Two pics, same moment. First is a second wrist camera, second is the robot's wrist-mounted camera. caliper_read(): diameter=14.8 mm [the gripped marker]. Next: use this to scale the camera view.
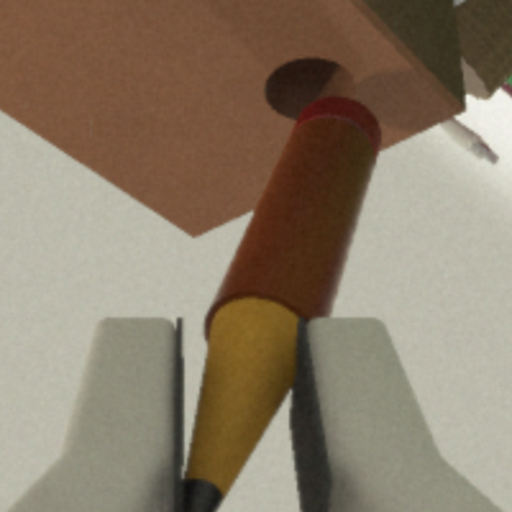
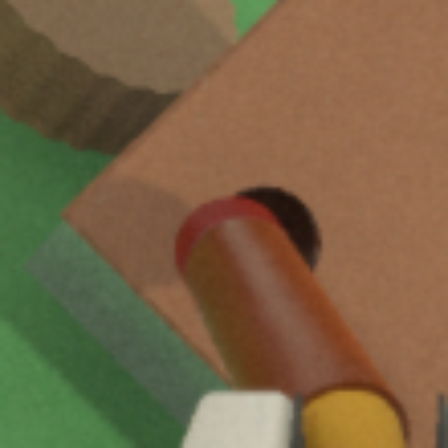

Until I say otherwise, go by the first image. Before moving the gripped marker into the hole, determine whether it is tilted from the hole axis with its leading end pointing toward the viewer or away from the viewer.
away
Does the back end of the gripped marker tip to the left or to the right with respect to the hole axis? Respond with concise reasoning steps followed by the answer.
Leading end at [338, 133]
50 mm back along its center line: [270, 313]
If it were straight, that would be at [344, 406]
The difference has a component of 70.8 px to the left
At about 7.55 px/mm, that's 70.8 / 7.55 = 9.4 mm
Its back end leans asin(9.4 / 50) = 11° that way, so its leading end points to the right
So: left
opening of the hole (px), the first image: [309, 90]
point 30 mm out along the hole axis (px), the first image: [309, 231]
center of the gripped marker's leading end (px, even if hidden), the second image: [227, 246]
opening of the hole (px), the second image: [264, 243]
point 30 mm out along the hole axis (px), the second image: [262, 250]
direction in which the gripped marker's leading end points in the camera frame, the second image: [-0.30, -0.49, 0.82]
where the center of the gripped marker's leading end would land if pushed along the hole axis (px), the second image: [229, 244]
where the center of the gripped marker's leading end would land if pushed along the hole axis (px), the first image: [337, 92]
